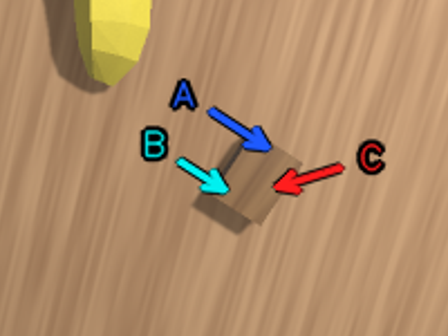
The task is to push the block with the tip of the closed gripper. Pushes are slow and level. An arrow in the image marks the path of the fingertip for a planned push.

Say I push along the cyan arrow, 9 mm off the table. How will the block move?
It slides, and turns counterclockwise by about 15° (seen from above).
